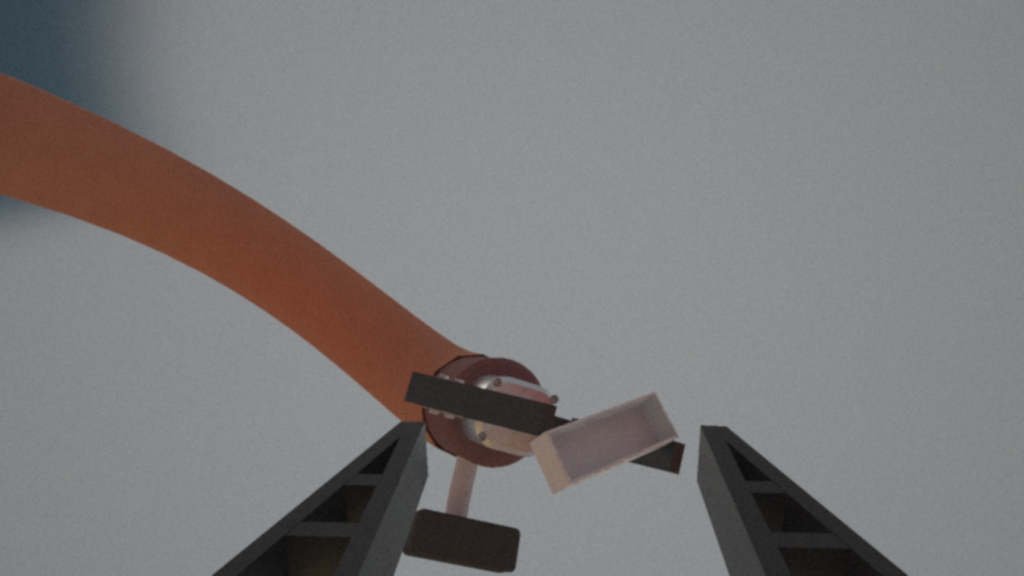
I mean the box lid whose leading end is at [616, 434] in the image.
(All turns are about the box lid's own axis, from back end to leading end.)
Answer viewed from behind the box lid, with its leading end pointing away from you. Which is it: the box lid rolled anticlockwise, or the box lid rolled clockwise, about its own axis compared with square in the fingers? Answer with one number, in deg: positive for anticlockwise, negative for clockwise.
-32

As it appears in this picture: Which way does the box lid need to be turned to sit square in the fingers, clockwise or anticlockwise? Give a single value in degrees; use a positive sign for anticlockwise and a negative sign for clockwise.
-32

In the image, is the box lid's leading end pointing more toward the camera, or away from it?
Toward

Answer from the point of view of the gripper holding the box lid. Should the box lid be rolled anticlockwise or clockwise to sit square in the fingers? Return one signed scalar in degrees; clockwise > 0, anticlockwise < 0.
-32
